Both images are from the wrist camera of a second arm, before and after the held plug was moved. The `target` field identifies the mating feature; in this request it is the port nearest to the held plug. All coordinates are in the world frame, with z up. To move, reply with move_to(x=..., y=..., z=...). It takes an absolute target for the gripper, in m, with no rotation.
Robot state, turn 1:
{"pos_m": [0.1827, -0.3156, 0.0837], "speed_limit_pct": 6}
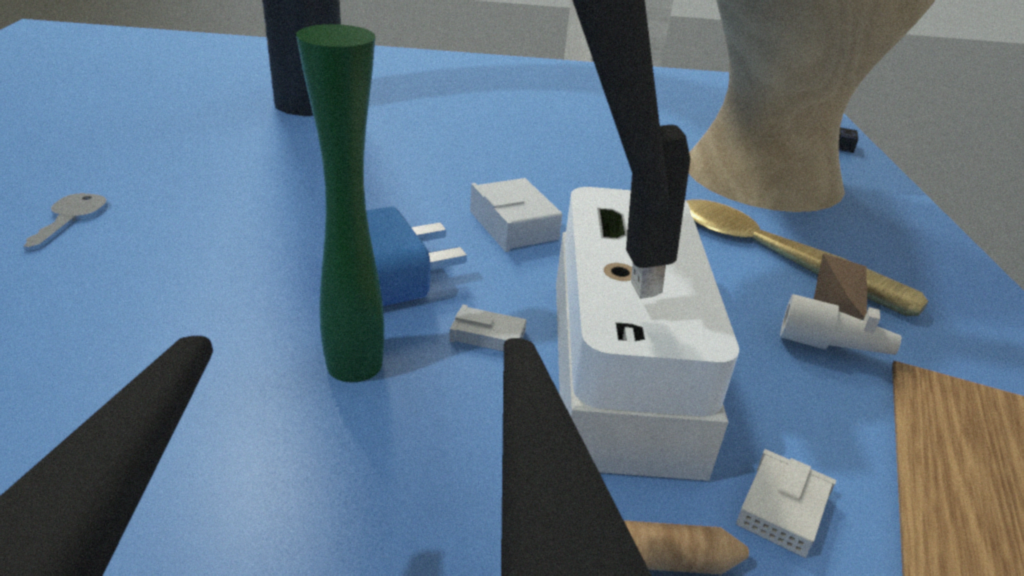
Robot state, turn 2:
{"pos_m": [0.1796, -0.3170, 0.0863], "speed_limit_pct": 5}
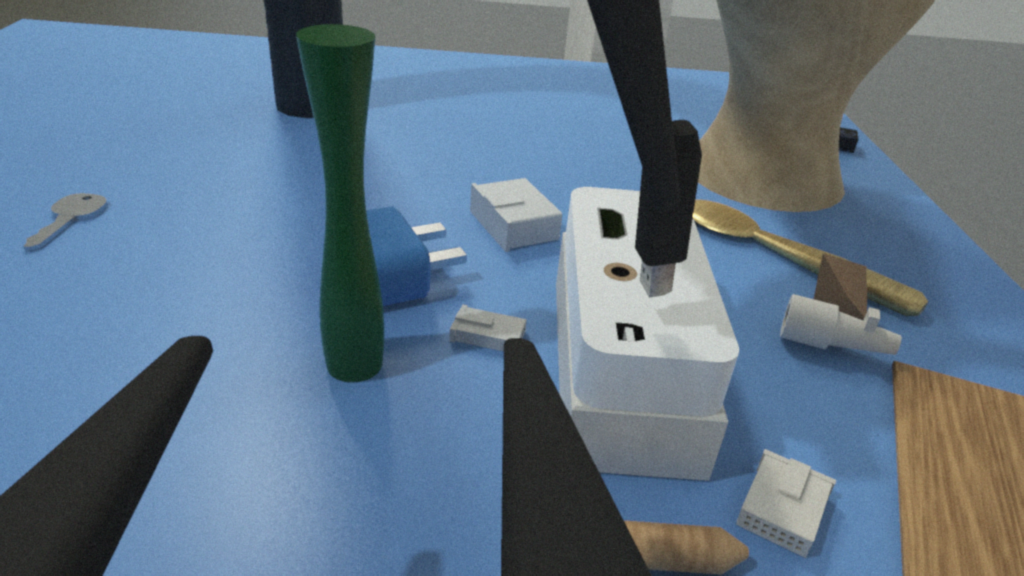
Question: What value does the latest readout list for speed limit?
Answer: 5%
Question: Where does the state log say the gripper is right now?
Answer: [0.1796, -0.3170, 0.0863]
